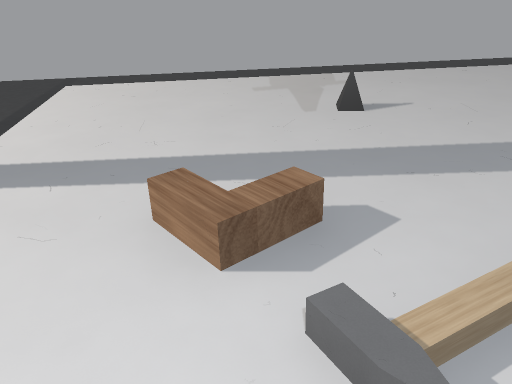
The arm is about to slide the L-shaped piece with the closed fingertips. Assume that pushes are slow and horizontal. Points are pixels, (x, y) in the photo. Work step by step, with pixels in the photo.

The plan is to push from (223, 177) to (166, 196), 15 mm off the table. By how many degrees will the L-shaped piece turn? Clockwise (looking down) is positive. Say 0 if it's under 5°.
Center of mass: (232, 210)
Looking along the push, its line passes 46 mm right of the center of mass.
Pushing on the right turns it counterclockwise.
Answer: -23
